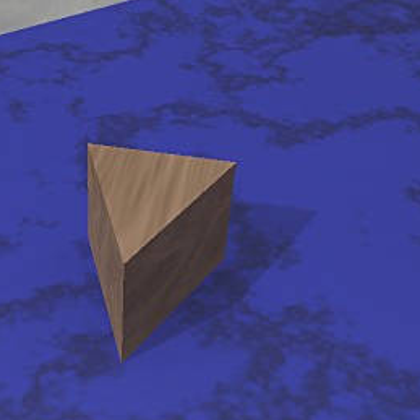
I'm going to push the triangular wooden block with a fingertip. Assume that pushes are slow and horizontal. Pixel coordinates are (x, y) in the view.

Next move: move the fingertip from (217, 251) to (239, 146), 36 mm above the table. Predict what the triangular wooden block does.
It slides, and turns counterclockwise by about 20° (seen from above).
